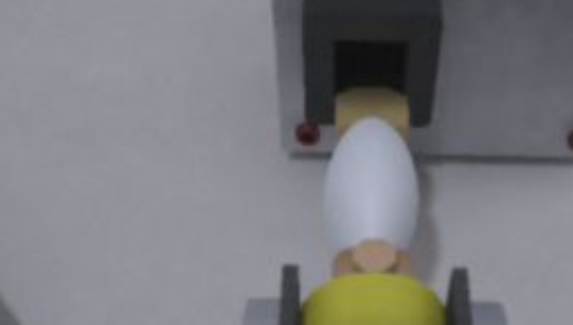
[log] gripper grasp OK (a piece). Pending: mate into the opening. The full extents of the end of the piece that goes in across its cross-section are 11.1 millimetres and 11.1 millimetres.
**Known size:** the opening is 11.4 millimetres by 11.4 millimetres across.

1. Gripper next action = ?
It's lined up and straight, so guide it straight in.
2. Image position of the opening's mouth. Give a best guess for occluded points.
(370, 73)
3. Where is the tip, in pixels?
(370, 100)
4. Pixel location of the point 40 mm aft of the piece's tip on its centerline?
(371, 291)
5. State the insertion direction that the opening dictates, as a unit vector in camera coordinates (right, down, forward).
[0.01, -0.84, 0.54]
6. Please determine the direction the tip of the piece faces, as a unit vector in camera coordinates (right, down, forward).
[0.01, -0.84, 0.54]
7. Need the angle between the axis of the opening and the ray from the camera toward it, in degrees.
38°
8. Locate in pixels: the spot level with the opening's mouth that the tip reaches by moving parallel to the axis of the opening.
(370, 73)
